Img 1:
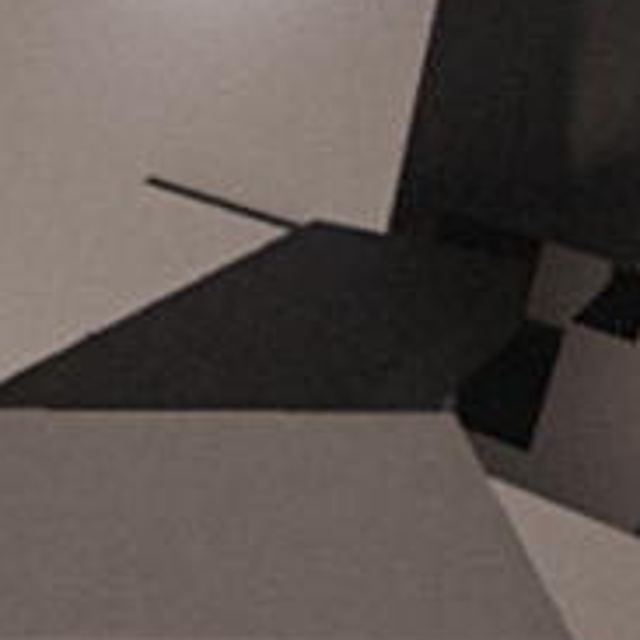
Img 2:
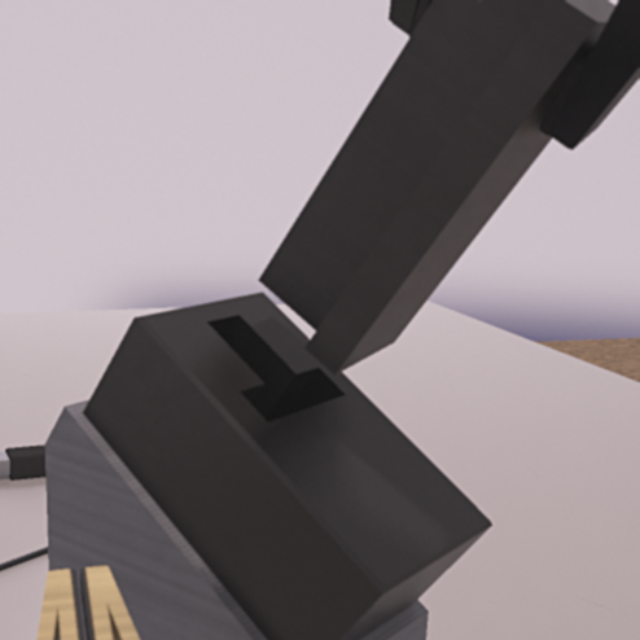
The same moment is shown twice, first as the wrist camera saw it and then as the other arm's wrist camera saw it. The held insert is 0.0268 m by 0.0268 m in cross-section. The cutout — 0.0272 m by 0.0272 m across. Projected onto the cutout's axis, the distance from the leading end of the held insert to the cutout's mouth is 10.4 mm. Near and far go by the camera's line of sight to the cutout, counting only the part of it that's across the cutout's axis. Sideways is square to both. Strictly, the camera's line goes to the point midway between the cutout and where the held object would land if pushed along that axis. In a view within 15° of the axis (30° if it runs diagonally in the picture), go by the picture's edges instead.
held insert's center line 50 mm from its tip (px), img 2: (462, 106)
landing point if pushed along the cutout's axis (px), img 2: (292, 352)
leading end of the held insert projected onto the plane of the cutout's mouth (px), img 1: (438, 319)
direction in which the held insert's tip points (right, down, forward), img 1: [0.55, -0.35, 0.76]
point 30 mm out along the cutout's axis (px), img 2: (341, 247)
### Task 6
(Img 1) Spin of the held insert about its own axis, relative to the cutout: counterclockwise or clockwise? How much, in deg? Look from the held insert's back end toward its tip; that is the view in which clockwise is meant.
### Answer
counterclockwise, 7°
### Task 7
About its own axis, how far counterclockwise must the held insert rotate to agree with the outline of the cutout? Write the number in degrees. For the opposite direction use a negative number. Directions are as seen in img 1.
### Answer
-7
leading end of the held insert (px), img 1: (405, 345)
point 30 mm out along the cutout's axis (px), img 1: (419, 433)
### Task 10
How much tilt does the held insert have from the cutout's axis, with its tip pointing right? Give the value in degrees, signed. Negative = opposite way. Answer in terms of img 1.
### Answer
0
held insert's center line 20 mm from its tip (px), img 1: (331, 403)
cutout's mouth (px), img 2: (264, 361)
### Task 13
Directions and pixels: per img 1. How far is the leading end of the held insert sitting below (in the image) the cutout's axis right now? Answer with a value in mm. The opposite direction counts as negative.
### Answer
-1.0
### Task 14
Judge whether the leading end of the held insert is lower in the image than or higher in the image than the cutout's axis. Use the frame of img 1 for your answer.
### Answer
higher
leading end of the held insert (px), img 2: (317, 316)
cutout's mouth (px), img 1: (515, 343)
